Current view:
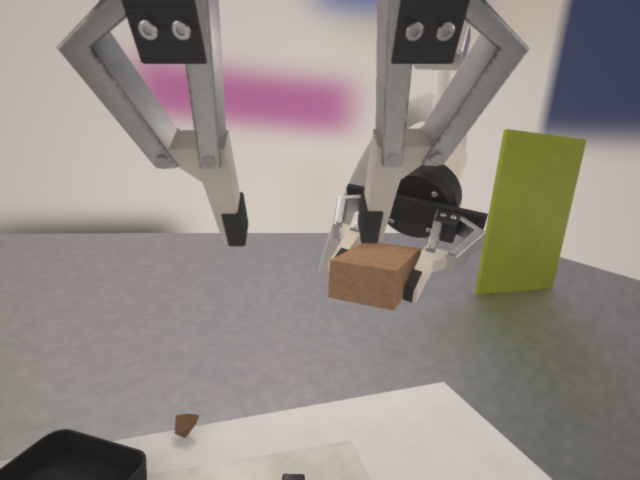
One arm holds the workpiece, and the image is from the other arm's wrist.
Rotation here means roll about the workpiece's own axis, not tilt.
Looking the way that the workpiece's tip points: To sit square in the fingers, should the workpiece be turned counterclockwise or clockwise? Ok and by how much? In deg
8° counterclockwise
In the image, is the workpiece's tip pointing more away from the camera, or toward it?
toward
